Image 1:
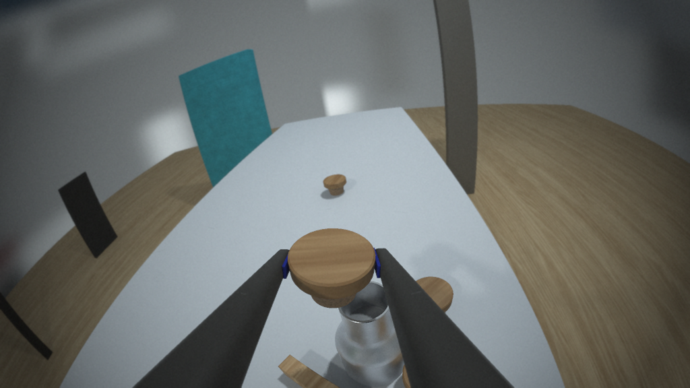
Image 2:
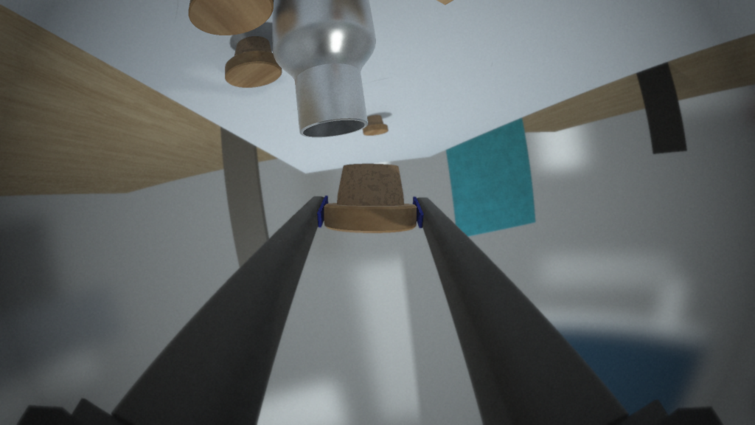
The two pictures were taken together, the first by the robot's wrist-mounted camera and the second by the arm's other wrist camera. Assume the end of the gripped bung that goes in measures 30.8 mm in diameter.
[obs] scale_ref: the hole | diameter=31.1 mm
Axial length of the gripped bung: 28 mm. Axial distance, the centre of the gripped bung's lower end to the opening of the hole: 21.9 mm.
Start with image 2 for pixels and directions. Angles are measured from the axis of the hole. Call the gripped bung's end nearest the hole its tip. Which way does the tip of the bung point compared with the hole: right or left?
Right

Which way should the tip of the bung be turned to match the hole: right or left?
Left

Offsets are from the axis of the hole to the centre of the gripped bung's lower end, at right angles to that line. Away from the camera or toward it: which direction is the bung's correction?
Away from the camera.

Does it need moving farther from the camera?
Yes.

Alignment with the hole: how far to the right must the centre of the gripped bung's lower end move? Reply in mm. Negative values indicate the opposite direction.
-15
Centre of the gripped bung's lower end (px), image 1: (333, 290)
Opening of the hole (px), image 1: (364, 300)
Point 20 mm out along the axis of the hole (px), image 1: (360, 279)
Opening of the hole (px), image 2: (333, 129)
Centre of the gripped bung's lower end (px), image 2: (370, 166)
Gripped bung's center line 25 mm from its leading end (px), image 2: (370, 219)
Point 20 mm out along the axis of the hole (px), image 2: (339, 168)
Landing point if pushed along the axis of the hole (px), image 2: (364, 120)
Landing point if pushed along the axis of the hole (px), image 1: (340, 312)

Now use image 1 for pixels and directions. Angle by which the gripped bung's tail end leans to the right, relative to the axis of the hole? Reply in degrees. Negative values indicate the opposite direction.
9

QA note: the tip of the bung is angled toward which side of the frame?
Left
